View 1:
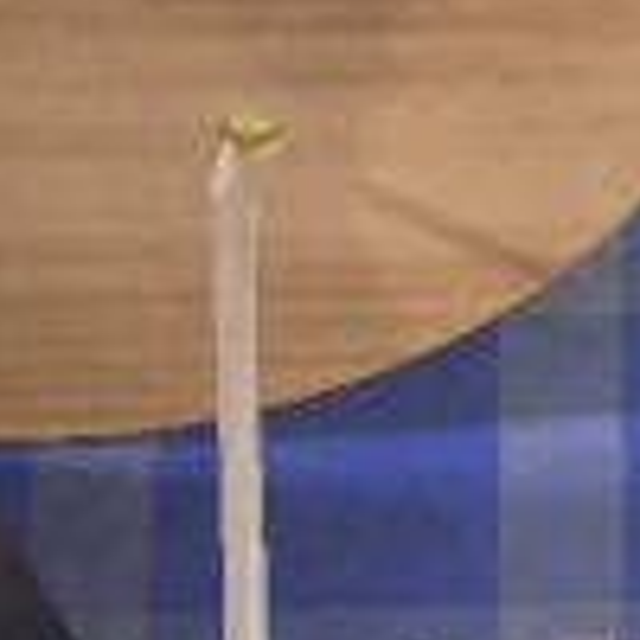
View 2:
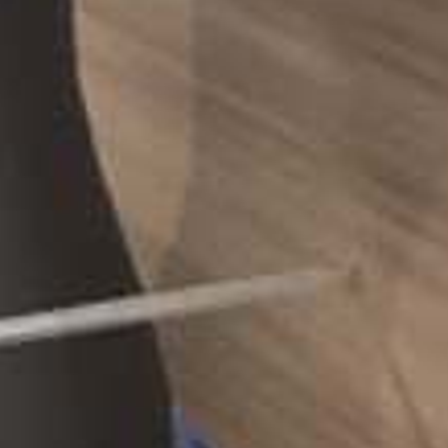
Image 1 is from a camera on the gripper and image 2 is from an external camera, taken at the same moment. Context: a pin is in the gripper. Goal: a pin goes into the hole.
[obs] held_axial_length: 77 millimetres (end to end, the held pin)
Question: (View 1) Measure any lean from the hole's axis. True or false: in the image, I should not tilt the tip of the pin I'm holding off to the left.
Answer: True
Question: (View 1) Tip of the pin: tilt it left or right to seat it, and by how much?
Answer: Right by 4°
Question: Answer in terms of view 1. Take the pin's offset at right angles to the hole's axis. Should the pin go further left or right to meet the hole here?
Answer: right
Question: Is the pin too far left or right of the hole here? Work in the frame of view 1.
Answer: left
